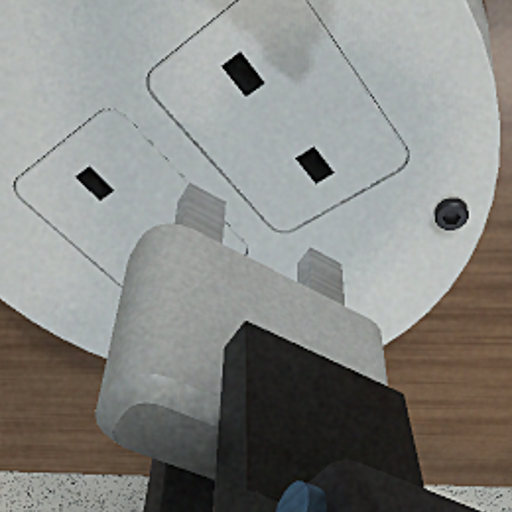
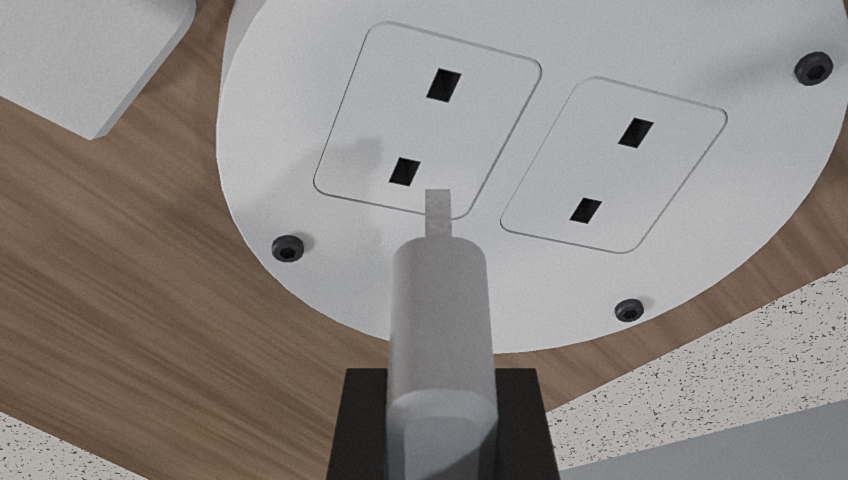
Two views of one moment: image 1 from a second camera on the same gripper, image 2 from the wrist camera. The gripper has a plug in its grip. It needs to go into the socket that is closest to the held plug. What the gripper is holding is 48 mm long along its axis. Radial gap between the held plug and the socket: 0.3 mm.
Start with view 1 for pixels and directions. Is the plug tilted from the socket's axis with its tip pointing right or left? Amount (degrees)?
Left, 6°
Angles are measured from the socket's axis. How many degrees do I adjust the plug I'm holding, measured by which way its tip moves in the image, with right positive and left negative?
6°
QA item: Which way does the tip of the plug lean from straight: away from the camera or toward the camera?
The tip leans 3° away from the camera.
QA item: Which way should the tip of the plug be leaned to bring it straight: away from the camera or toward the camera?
The tip should be leaned 3° toward the camera.
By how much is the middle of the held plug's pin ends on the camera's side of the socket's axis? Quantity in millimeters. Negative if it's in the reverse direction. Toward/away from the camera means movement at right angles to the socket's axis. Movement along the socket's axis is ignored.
0.5
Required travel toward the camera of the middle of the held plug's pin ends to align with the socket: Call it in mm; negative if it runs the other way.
-0.5
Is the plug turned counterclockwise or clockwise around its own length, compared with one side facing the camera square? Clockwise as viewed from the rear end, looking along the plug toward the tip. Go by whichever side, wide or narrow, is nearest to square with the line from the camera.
Clockwise
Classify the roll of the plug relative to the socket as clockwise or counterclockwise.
Counterclockwise
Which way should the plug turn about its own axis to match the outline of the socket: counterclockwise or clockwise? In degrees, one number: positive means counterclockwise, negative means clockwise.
-20
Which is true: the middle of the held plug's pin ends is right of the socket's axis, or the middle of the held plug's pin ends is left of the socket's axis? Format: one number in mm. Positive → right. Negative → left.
0.9
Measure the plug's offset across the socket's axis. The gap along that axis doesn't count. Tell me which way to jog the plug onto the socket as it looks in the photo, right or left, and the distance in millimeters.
Left, 0.9 millimeters
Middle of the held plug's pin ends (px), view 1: (263, 232)
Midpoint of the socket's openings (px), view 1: (280, 122)
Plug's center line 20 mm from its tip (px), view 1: (260, 314)
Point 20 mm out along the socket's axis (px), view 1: (267, 184)
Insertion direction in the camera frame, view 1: [0.10, -0.79, 0.61]
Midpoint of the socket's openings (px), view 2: (423, 130)
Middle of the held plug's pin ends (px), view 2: (437, 253)
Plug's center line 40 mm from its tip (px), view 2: (440, 451)
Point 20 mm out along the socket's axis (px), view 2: (433, 201)
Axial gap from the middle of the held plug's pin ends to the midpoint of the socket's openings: 33.6 mm
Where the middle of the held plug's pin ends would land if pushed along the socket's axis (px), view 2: (419, 128)
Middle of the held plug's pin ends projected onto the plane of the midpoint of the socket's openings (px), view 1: (285, 120)
